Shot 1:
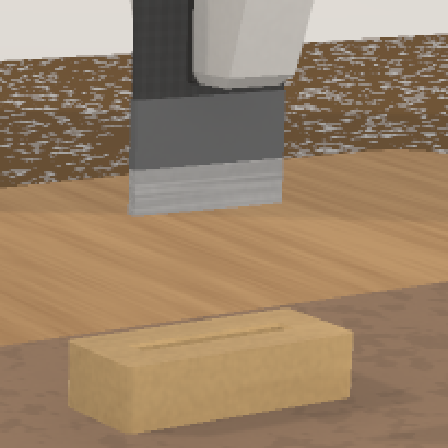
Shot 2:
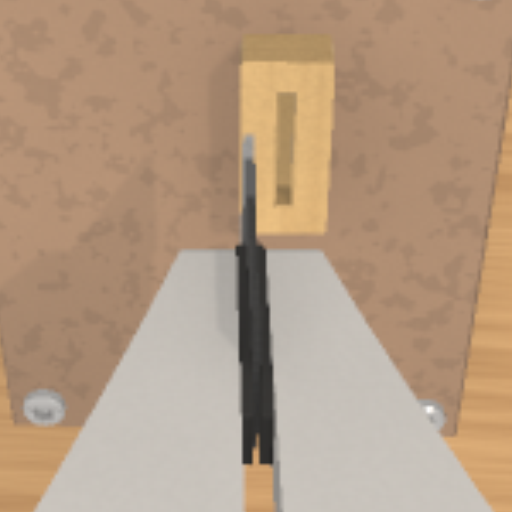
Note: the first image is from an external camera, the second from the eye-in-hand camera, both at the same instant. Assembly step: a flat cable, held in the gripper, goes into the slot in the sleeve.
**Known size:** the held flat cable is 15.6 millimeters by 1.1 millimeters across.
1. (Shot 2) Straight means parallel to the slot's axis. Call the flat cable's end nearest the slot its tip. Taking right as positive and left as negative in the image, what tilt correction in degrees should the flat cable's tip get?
3°
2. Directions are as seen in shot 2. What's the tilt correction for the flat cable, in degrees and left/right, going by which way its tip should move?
3° right
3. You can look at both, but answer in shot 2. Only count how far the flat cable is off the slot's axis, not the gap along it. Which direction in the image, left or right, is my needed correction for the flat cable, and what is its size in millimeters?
Right, 4.3 mm
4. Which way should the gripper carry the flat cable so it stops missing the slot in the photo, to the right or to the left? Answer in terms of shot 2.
It should carry it to the right.
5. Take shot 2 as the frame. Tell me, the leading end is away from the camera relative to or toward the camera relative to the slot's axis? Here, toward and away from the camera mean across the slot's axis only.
toward
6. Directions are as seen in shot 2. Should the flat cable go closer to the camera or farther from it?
Farther
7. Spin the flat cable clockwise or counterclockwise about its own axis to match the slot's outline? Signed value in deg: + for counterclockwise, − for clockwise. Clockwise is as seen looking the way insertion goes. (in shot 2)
1
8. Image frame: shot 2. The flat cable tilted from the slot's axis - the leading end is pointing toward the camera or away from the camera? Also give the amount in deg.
toward, 1°
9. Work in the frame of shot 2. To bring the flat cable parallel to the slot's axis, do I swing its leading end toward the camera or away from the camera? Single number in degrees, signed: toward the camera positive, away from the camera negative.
-1
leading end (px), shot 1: [205, 208]
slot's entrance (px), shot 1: [212, 336]
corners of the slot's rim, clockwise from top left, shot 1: [132, 345], [278, 323], [290, 328], [143, 349]
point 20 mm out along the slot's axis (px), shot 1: [221, 119]
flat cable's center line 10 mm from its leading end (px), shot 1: [209, 94]
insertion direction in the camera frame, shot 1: [0.00, 0.94, 0.33]
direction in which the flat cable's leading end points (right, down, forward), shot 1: [0.00, 0.96, 0.29]
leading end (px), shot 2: [246, 192]
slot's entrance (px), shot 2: [285, 152]
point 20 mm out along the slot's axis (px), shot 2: [286, 266]
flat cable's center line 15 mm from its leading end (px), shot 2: [251, 290]
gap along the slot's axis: 13.2 mm
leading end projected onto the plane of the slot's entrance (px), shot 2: [249, 122]
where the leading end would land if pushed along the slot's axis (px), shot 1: [200, 353]
